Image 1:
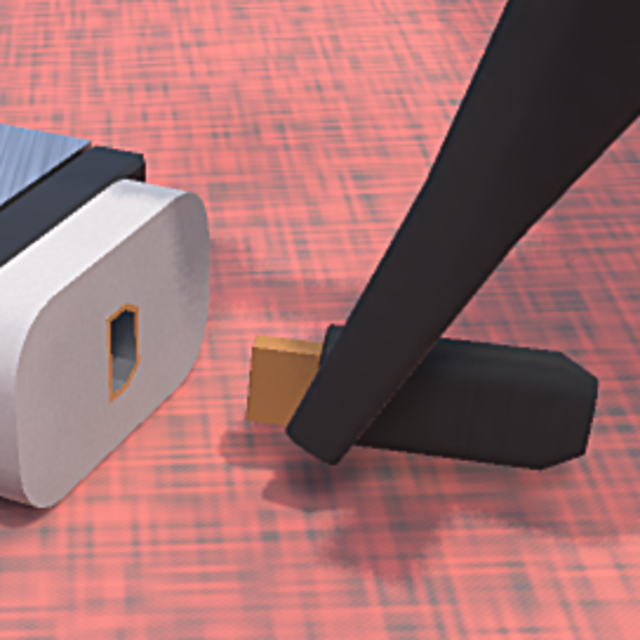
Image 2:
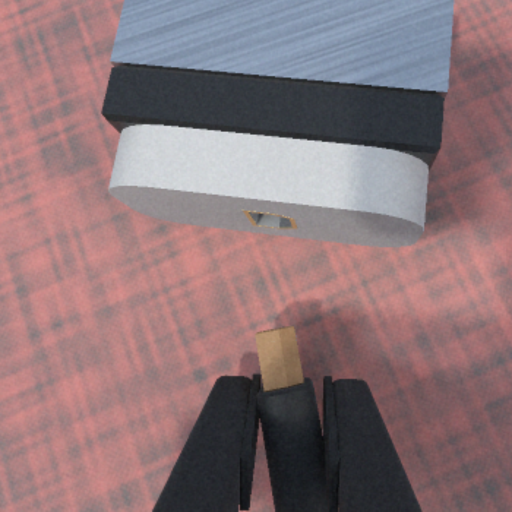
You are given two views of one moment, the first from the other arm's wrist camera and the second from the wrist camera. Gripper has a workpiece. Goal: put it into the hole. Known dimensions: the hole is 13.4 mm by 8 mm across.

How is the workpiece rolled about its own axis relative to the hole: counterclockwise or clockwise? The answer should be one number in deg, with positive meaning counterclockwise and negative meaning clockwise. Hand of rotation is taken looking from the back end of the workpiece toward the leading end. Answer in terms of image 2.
-4
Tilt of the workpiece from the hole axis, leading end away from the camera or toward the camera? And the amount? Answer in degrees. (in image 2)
1 degree toward
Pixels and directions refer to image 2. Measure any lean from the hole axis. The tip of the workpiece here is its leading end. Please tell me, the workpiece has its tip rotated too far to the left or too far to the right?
Too far to the left.
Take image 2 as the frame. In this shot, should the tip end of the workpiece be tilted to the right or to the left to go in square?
It should be tilted to the right.
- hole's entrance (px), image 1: (123, 348)
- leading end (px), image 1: (251, 373)
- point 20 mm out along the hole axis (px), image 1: (235, 376)
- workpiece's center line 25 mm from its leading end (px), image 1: (412, 394)
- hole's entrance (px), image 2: (271, 221)
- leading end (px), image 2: (275, 328)
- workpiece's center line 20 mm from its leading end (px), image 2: (293, 436)
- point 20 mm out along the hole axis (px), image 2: (257, 320)
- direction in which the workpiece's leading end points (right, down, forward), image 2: [-0.18, -0.95, 0.24]
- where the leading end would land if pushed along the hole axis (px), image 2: (289, 224)
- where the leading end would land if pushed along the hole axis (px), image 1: (134, 344)
